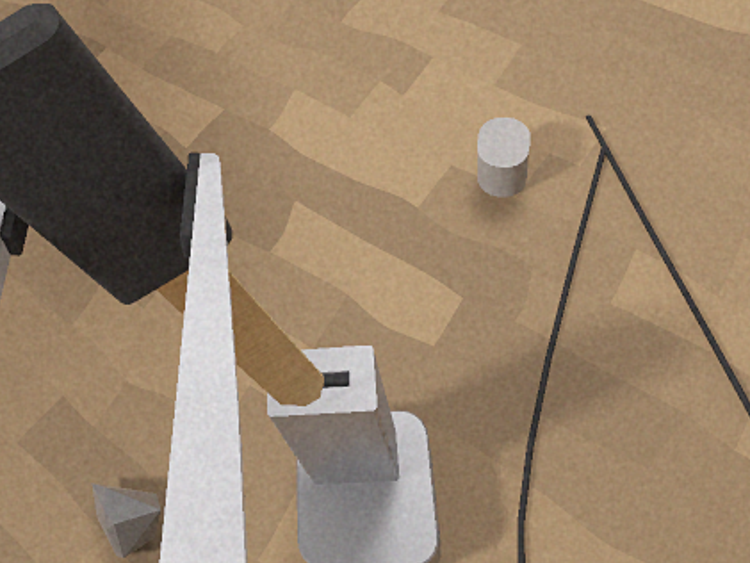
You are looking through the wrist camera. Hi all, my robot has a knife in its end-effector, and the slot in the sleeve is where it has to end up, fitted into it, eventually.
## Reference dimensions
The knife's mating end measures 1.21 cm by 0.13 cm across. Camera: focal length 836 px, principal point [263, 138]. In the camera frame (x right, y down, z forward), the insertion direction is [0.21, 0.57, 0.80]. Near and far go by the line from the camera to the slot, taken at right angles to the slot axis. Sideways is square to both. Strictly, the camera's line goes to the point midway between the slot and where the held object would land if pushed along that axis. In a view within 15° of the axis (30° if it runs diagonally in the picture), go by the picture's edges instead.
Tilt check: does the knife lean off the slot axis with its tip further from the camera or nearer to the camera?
nearer
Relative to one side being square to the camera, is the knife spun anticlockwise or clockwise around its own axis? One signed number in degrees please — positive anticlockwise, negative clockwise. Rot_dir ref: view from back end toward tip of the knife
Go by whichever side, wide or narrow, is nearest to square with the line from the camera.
-17.9
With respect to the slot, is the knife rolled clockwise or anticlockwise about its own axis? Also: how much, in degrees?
anticlockwise, 24.1°
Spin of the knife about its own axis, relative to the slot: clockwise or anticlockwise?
anticlockwise
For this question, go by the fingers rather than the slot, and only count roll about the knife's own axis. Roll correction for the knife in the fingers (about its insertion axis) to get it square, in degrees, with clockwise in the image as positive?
24.9°
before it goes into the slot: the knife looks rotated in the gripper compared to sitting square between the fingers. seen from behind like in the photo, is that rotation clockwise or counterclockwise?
counterclockwise
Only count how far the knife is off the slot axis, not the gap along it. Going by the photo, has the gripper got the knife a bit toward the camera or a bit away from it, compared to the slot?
A bit toward the camera, 5.3 mm.
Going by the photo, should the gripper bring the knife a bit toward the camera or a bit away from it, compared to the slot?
A bit away from the camera, 5.3 mm.
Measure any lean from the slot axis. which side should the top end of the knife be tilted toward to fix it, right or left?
right
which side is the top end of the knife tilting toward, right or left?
left
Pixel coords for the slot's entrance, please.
[320, 380]
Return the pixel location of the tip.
[312, 400]
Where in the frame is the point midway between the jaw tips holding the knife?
[113, 161]
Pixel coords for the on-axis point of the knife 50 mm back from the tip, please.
[230, 317]
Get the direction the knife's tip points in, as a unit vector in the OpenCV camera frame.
[0.37, 0.56, 0.74]
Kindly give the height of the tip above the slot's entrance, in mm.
4.2 mm
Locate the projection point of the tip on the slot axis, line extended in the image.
[317, 374]
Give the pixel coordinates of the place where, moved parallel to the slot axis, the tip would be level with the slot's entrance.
[315, 406]
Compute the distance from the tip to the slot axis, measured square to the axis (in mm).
6.6 mm
